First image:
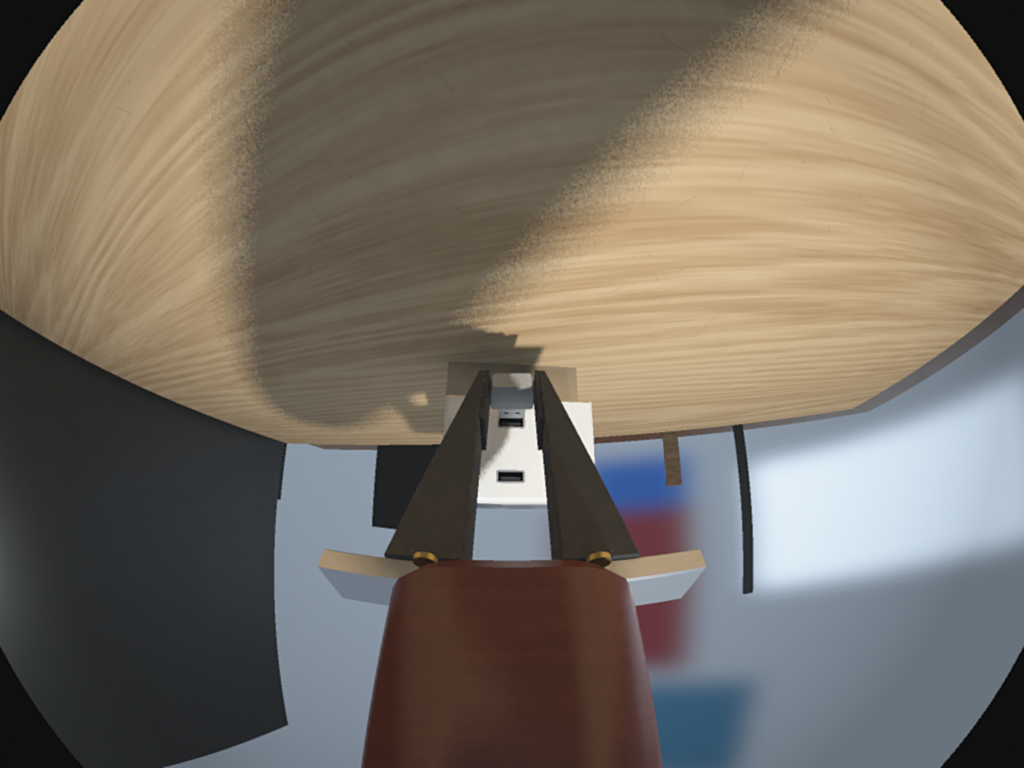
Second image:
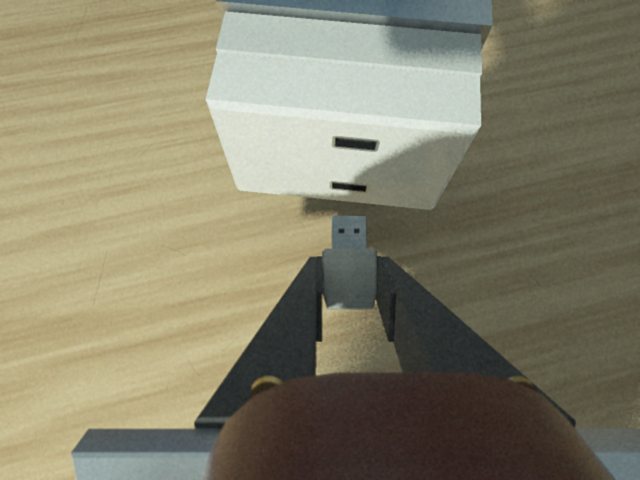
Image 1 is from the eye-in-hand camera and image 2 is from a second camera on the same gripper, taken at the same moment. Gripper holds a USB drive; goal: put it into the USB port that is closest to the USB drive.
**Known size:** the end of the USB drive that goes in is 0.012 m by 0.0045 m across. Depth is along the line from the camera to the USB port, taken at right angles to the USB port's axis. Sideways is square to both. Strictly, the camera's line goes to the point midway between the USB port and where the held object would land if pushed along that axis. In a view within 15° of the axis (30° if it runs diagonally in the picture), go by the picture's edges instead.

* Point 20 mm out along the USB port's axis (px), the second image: (344, 238)

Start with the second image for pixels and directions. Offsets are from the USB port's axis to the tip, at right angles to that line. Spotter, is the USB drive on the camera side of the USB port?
No

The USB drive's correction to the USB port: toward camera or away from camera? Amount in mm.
Toward camera, 1 mm.
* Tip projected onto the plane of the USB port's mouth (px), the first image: (509, 419)

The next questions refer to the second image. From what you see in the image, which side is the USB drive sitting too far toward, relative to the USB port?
The right

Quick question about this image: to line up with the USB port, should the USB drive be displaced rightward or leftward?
It should be displaced leftward.
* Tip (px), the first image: (512, 413)

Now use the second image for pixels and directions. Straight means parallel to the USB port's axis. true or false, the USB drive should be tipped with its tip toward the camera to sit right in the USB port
false

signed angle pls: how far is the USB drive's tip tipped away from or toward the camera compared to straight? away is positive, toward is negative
-8.2°
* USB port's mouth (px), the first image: (511, 421)

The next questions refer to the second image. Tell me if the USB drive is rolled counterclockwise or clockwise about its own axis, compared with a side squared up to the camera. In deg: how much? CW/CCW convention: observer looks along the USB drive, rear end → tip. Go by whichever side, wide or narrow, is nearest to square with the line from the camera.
Clockwise, 3.8°
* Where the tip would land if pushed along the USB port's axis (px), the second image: (351, 188)
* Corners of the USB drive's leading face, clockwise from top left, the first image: (499, 409), (524, 409), (524, 418), (499, 418)

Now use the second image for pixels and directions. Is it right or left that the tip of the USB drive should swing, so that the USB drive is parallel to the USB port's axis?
Right

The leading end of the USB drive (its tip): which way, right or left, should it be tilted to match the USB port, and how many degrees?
Right, 6.1°
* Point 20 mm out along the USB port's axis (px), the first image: (515, 410)
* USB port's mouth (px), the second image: (349, 187)
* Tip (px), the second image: (348, 217)

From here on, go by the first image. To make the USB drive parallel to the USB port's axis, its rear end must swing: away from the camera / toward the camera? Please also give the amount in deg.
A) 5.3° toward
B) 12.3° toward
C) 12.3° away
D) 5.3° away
A

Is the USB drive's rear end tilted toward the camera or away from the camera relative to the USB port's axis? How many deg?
Away, 5.3°

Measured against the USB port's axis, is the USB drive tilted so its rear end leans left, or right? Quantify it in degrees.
Left, 8.7°

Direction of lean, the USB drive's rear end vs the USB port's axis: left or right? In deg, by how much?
Left, 8.7°
